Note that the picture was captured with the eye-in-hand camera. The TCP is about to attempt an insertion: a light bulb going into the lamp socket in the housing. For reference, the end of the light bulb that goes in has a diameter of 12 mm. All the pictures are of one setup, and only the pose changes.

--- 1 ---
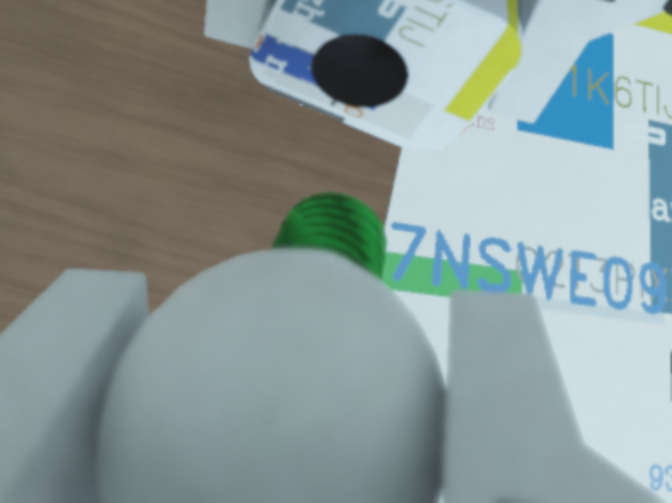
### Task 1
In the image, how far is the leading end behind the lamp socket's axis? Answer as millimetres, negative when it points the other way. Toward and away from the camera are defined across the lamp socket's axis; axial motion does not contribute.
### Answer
0

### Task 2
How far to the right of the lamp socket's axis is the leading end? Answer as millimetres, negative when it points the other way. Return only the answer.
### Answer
+1

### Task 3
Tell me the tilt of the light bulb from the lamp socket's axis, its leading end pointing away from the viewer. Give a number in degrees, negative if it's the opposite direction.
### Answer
+21

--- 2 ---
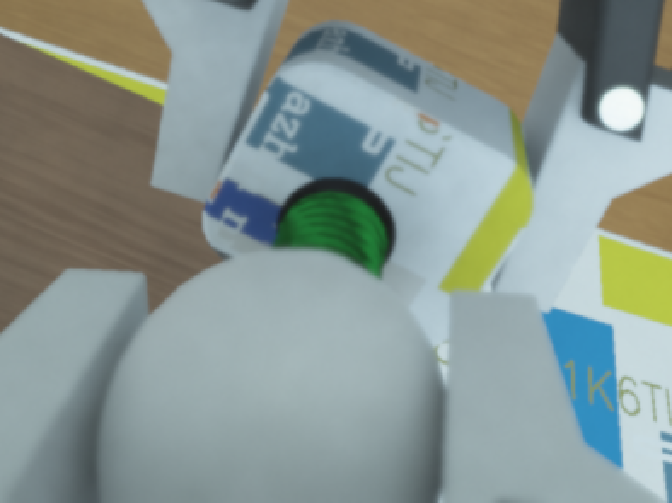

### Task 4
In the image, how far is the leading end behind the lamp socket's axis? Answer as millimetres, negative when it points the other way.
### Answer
0

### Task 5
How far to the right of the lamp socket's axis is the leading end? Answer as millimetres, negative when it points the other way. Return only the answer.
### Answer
0

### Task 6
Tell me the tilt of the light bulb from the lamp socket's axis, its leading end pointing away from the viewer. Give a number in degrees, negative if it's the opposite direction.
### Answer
0

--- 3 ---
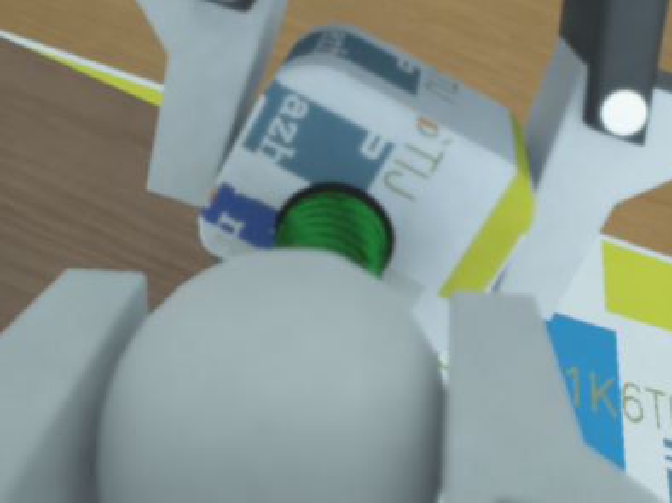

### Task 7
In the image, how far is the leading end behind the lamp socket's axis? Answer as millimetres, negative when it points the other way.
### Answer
0

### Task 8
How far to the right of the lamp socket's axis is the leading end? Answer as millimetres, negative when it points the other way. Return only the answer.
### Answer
0

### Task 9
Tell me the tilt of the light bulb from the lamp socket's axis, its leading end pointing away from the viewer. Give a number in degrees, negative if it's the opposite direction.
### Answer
0

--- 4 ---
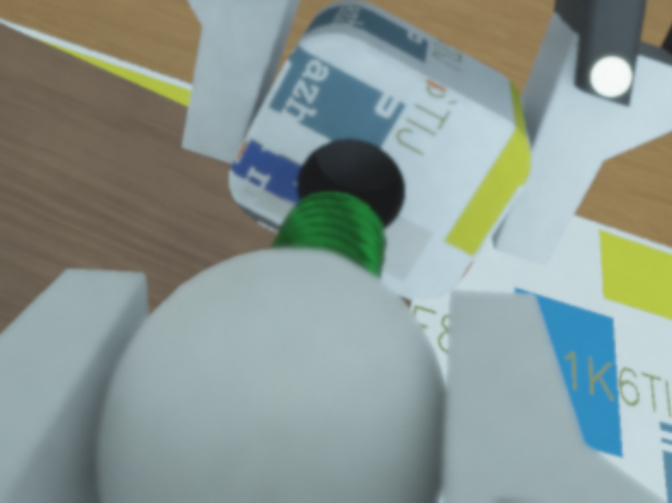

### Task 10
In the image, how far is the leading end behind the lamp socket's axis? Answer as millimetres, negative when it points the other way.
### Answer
0

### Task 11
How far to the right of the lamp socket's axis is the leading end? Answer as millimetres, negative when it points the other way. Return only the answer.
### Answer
0

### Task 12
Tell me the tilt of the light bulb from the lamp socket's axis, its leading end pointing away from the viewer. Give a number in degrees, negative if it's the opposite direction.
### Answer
0

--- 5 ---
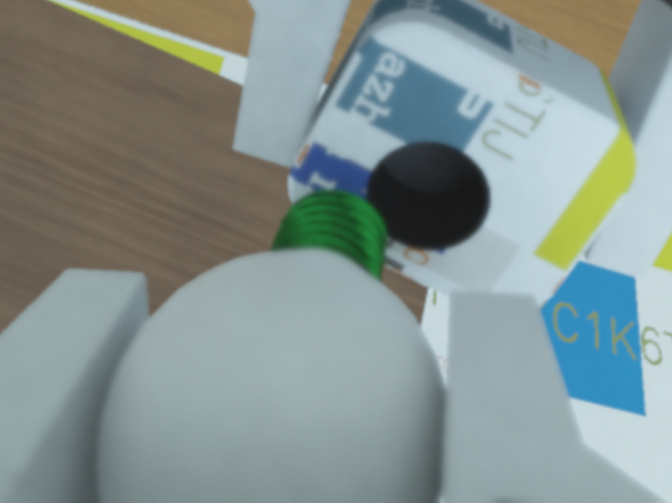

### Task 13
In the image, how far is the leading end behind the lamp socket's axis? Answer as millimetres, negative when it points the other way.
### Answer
+6

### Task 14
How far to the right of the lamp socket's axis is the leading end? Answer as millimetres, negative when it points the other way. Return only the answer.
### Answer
-9

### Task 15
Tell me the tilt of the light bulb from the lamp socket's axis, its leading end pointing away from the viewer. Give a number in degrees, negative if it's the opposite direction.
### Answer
+2

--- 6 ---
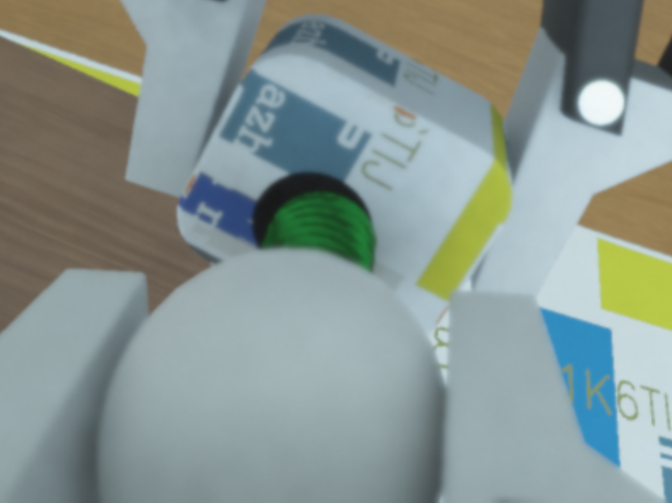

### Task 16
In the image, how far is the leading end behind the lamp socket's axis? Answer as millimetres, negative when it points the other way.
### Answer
+1

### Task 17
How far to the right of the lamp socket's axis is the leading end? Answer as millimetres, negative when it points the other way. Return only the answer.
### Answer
+2

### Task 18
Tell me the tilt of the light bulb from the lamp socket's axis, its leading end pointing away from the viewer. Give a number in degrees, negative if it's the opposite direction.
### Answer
+1

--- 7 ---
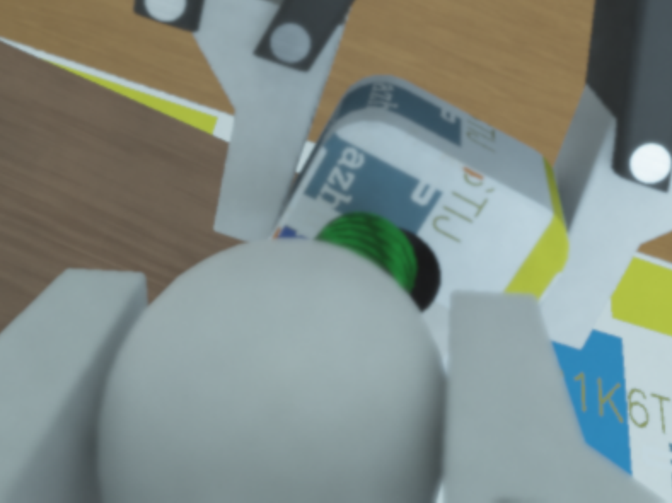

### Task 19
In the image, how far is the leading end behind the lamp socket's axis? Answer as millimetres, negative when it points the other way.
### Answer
-7

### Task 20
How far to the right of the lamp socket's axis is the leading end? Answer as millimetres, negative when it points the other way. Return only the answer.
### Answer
-3

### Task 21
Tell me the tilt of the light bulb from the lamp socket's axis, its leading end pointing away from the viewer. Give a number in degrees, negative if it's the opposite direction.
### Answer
+6

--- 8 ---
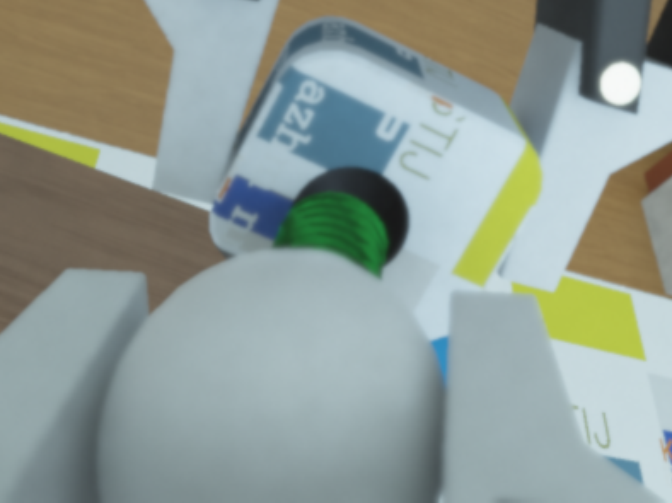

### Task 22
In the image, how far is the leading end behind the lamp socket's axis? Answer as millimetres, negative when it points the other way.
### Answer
+1

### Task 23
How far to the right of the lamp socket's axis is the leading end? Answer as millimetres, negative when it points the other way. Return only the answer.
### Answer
-2

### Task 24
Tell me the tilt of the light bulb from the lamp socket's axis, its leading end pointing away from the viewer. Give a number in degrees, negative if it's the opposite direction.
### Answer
-3
